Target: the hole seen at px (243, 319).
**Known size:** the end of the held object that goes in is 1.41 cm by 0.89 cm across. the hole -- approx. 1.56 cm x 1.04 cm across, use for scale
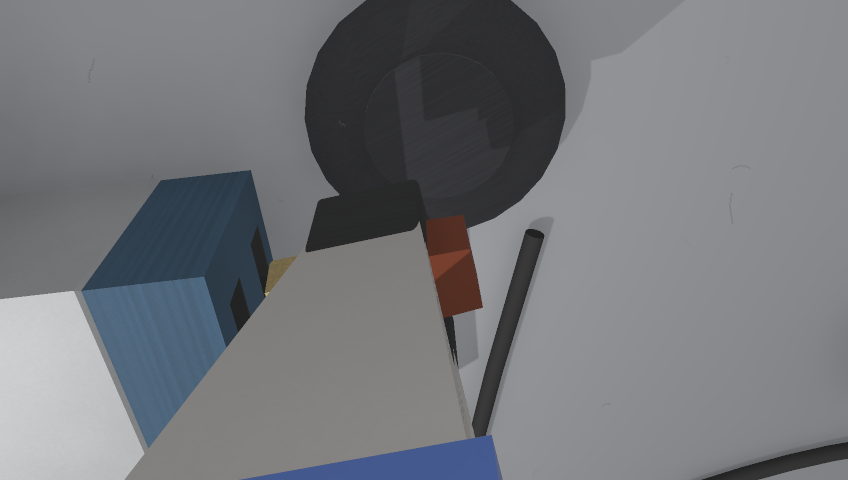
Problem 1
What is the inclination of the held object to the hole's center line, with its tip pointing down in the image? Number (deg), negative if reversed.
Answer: +5
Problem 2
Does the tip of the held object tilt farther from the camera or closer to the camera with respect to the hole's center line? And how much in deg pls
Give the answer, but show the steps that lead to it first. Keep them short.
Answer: If it were straight, the held object would be seen about 77° from end-on
It's seen about 71° from end-on
Its tail end leans 77 - 71 = 6° closer to the camera, so its tip points farther from the camera
So: Farther, 6°
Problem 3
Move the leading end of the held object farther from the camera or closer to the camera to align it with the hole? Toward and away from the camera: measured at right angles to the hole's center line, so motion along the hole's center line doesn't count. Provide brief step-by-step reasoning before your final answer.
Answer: Tip at (279, 301), hole at (243, 319)
Gap along the axis ≈ 12.0 mm
Pushed straight in, it lands at (220, 308)
Its miss has a component of 21.7 px closer to the camera
Scale that way ≈ 1.4 px/mm
Offset = 21.7 / 1.4 = 15.5 mm
So: Farther
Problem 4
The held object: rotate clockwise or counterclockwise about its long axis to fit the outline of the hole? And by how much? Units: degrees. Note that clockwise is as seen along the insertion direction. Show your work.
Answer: Across its tip, its midline runs from (267, 278) to (291, 322)
Matched to the hole, that would run from (268, 273) to (290, 327)
So it's rolled about 11° counterclockwise
So: Clockwise, 11°
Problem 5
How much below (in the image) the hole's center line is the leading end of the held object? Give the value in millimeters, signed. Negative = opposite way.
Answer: -3.0
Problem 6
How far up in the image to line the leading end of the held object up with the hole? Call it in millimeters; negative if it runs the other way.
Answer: -3.0
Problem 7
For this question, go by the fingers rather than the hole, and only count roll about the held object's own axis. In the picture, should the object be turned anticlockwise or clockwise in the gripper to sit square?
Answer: clockwise
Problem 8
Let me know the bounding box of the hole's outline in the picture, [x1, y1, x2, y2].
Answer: [230, 278, 254, 361]
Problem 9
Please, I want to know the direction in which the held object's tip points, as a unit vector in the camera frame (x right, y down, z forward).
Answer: [-0.97, 0.20, 0.09]
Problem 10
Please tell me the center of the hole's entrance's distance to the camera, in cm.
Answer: 15.3 cm
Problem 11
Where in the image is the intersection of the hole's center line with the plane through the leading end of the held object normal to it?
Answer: (296, 313)
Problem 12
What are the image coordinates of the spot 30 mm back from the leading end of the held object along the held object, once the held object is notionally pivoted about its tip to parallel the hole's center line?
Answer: (427, 284)
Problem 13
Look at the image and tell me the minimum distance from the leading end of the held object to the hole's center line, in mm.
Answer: 15.7 mm
